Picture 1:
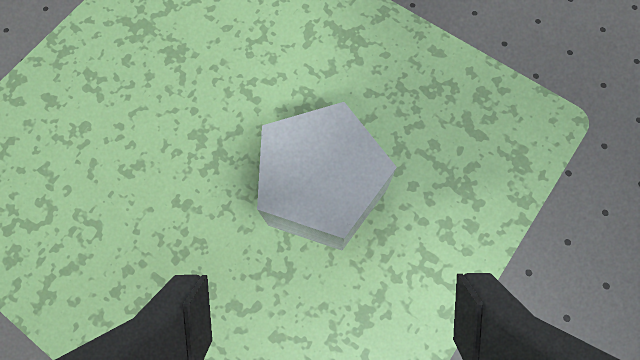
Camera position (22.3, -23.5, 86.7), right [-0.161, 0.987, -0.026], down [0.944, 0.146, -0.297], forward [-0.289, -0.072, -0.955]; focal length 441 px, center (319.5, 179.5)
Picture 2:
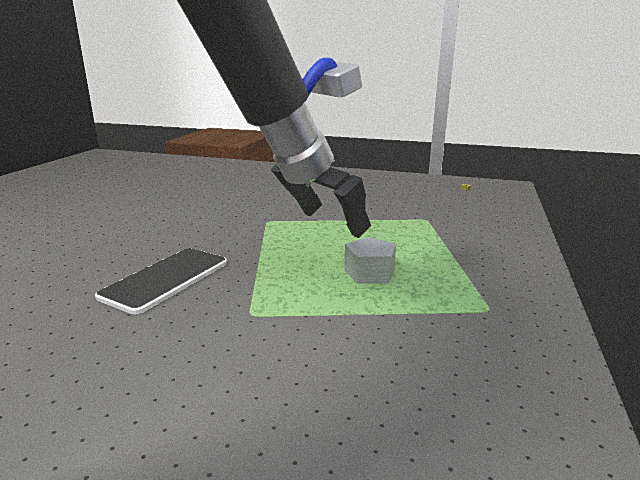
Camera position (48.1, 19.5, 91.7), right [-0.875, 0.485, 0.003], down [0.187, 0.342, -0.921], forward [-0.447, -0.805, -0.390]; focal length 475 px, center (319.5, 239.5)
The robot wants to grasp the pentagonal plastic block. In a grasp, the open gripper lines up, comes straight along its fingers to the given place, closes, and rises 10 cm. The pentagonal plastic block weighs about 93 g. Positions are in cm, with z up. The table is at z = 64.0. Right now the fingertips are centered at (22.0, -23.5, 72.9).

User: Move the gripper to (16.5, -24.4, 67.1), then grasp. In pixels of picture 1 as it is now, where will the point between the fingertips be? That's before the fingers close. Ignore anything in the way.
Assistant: (330, 184)

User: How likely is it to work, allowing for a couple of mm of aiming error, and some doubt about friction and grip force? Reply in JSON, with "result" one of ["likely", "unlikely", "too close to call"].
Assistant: {"result": "too close to call"}
